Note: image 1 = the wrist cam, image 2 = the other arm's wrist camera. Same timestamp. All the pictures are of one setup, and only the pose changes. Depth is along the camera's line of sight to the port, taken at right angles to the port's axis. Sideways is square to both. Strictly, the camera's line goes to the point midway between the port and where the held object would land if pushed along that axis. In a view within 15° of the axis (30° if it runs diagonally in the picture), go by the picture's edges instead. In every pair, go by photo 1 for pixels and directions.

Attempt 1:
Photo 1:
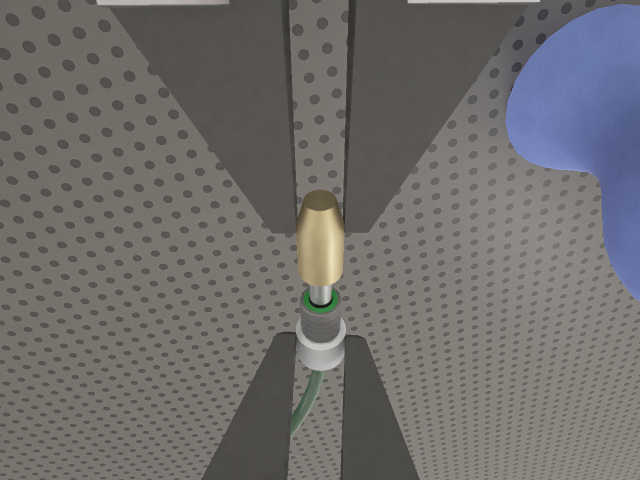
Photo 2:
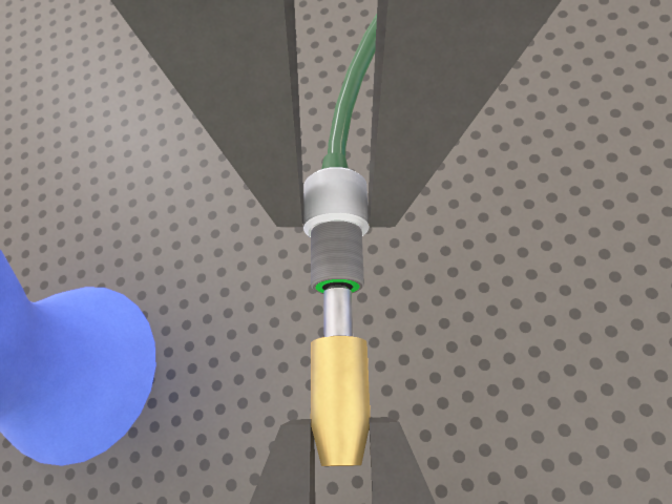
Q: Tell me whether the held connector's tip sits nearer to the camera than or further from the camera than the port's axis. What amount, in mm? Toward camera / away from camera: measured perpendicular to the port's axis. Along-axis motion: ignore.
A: 0.0 mm
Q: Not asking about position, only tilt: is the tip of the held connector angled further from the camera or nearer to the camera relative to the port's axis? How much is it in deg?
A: 0°
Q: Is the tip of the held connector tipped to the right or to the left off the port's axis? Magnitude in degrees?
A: 0°
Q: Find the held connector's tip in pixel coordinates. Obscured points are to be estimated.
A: (320, 298)
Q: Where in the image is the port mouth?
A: (320, 298)
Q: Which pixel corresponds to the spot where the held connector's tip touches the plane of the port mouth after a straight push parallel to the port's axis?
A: (320, 298)
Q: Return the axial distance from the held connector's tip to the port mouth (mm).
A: 0.3

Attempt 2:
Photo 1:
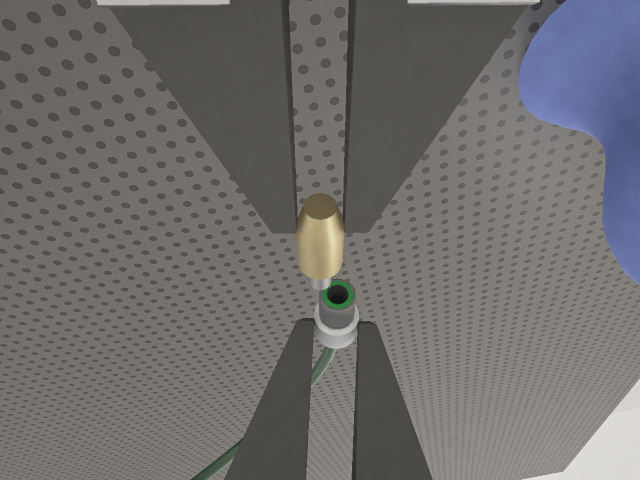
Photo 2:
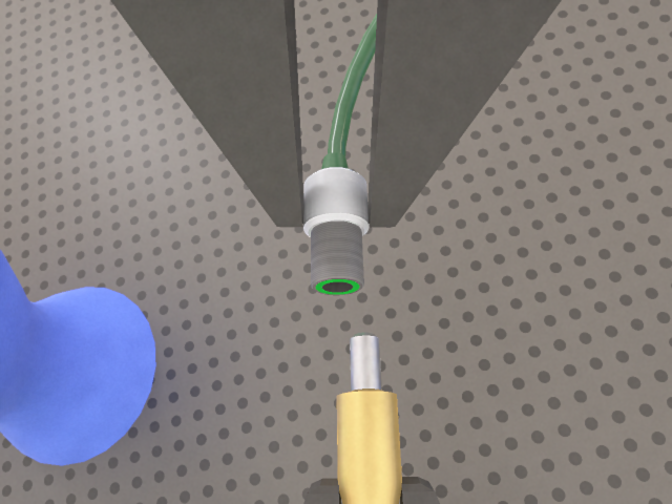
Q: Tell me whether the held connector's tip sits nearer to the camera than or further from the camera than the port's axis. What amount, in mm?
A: 2.1 mm nearer
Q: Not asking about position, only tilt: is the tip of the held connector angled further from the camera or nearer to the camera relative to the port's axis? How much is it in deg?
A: 0°
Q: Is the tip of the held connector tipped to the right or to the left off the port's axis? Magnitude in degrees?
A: 0°
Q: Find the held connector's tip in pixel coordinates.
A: (320, 282)
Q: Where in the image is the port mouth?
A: (337, 294)
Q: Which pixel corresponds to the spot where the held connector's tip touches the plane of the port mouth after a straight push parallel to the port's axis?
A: (320, 300)
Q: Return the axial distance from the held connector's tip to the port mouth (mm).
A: 10.4

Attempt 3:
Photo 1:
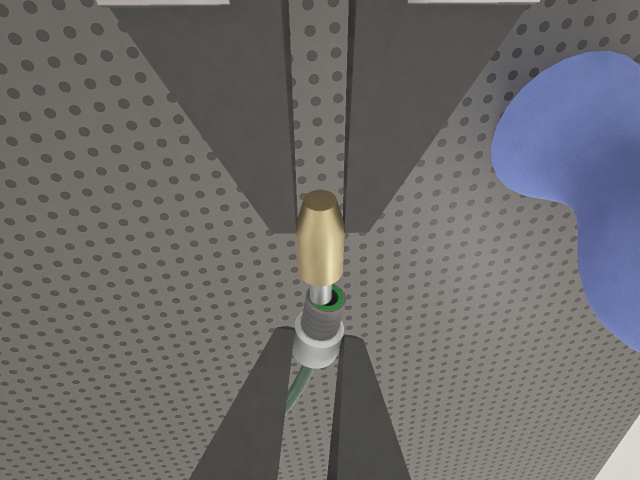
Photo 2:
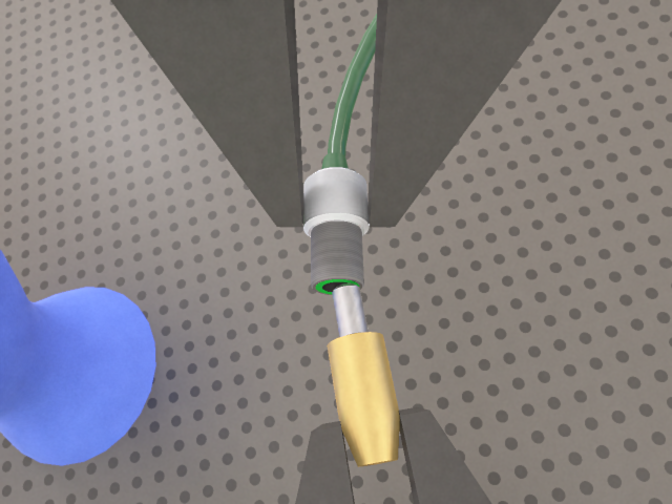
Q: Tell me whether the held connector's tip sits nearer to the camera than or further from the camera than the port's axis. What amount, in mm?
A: 1.3 mm nearer
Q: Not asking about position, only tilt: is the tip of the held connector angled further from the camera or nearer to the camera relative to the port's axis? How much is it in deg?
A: 2° further
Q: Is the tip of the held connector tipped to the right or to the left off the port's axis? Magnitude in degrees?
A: 8° right
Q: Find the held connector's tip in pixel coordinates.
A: (320, 298)
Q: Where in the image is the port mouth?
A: (326, 296)
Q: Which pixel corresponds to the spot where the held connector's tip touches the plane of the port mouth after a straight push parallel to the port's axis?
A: (320, 299)
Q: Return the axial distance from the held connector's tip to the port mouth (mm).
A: 0.4

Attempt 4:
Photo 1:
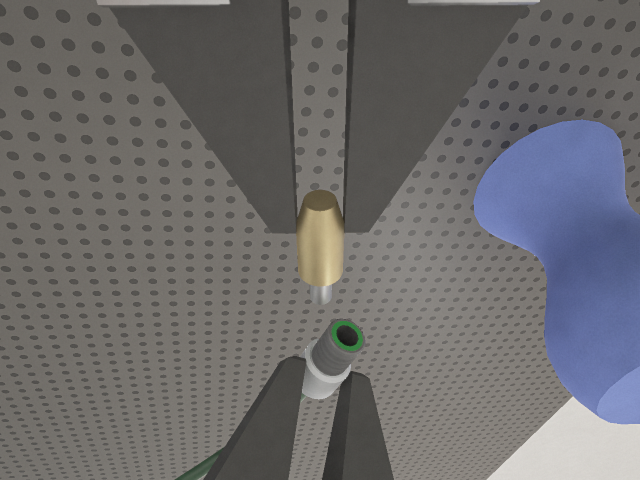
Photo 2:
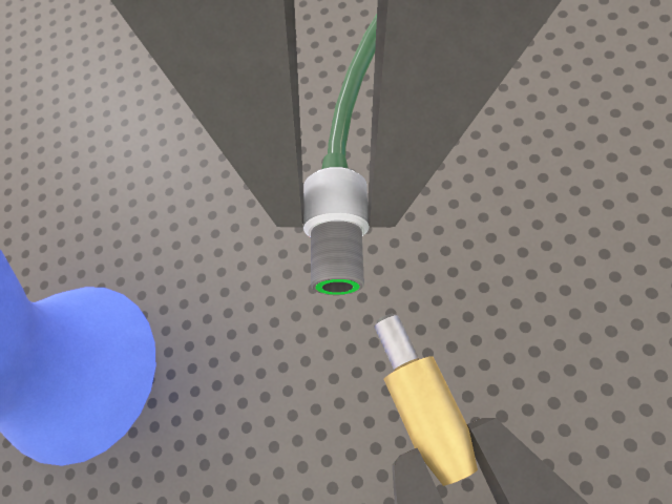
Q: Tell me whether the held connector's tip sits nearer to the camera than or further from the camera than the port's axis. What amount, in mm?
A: 0.6 mm further
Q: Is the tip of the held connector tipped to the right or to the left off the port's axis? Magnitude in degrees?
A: 20° right
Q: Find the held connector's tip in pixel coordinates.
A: (320, 298)
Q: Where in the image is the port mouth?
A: (347, 335)
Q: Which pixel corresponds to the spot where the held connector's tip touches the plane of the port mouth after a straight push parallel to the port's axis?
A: (313, 308)
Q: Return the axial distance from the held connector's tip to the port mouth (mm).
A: 4.9

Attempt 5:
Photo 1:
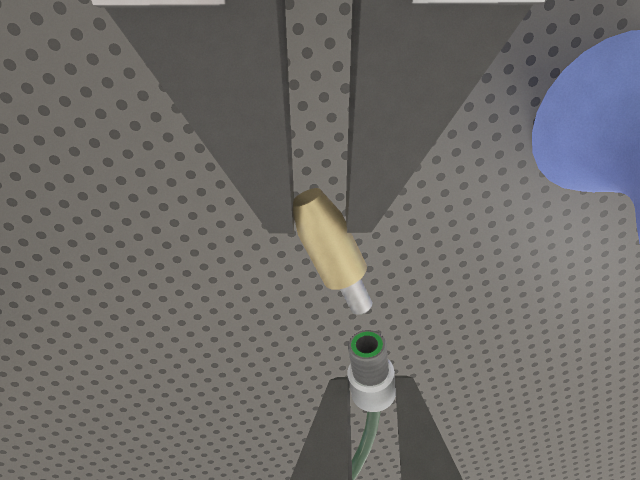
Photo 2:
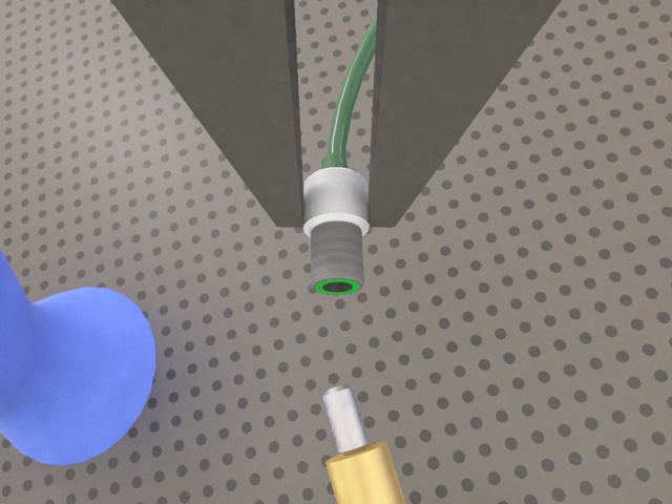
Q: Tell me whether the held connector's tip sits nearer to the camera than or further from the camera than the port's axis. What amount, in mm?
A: 5.0 mm nearer
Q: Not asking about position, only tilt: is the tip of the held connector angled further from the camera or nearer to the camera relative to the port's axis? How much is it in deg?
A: 10° nearer
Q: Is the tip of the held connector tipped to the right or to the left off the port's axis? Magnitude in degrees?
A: 15° right
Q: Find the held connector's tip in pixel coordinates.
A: (362, 308)
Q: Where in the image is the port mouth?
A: (366, 344)
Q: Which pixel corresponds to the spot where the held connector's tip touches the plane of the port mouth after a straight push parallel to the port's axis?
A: (369, 359)
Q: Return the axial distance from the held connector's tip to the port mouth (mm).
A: 20.2
